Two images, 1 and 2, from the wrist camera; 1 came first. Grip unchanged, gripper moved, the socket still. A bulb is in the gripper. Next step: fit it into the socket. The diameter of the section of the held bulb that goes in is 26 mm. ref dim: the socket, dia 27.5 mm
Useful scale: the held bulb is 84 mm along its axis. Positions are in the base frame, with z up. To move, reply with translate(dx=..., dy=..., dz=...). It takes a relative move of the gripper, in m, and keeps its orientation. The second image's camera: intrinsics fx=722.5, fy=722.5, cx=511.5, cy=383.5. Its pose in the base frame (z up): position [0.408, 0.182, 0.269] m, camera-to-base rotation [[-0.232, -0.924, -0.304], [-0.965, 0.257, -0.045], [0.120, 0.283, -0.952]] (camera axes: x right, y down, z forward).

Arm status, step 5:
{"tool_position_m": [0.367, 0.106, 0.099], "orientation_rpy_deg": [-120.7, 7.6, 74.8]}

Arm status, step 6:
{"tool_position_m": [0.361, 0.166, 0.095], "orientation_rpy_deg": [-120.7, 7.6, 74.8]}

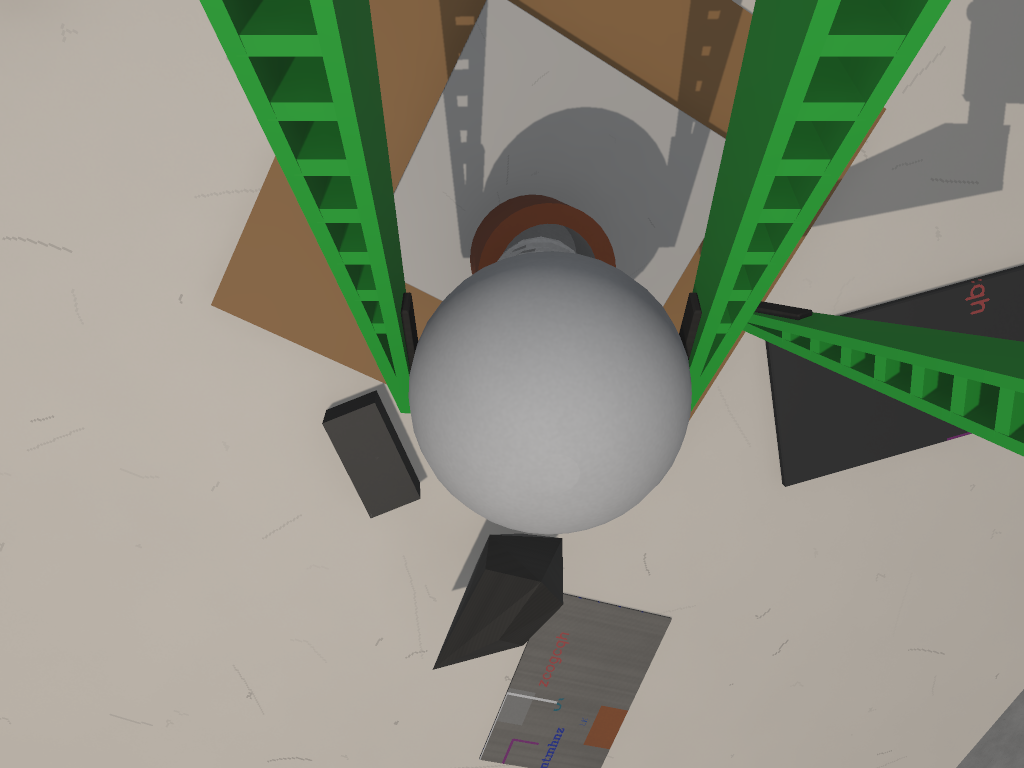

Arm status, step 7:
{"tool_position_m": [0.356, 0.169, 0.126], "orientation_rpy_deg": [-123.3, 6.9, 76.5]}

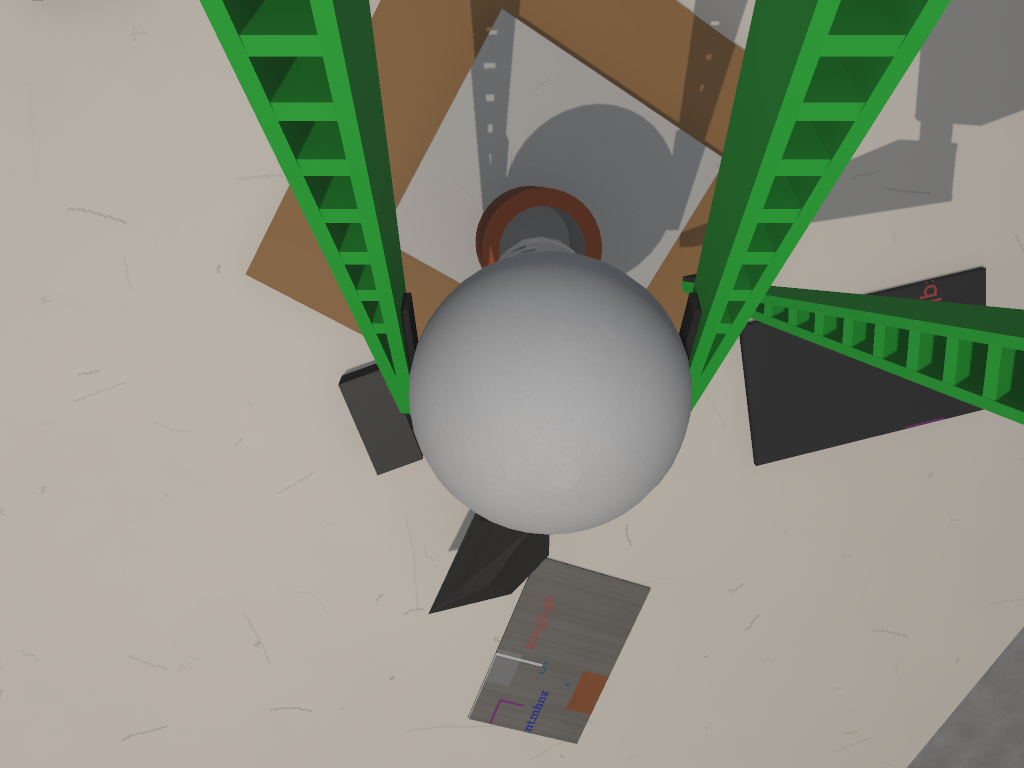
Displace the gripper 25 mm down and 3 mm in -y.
translate(dx=0.000, dy=-0.003, dz=-0.025)
